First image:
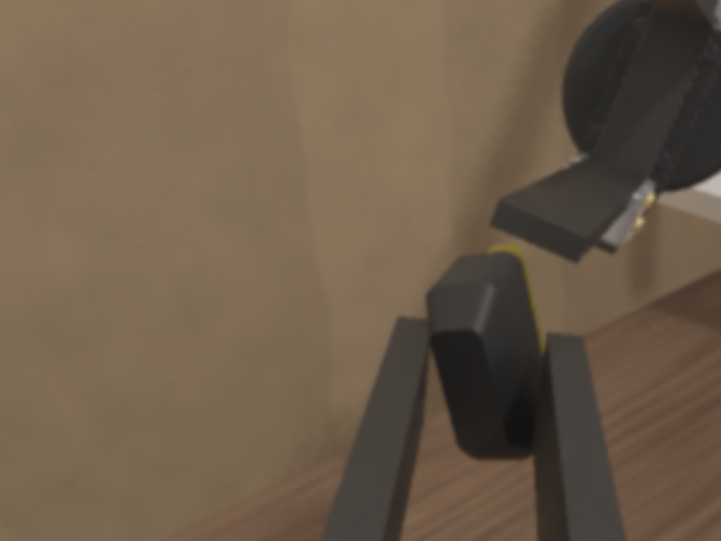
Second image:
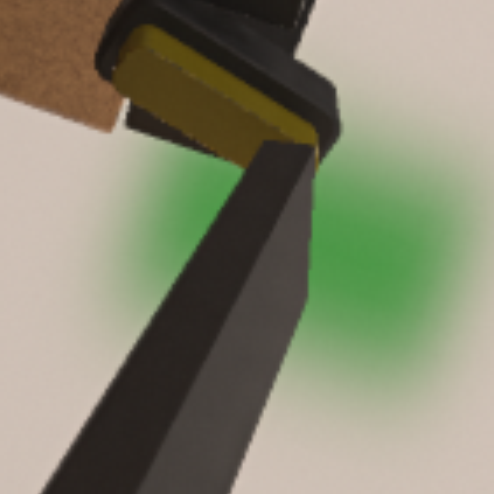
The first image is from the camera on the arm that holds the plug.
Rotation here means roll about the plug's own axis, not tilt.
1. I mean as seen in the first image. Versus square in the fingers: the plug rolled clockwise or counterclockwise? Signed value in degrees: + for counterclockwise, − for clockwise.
+19
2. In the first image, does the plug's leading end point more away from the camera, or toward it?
Away
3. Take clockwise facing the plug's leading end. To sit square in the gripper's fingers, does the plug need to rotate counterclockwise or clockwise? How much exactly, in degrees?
Counterclockwise, 19 degrees
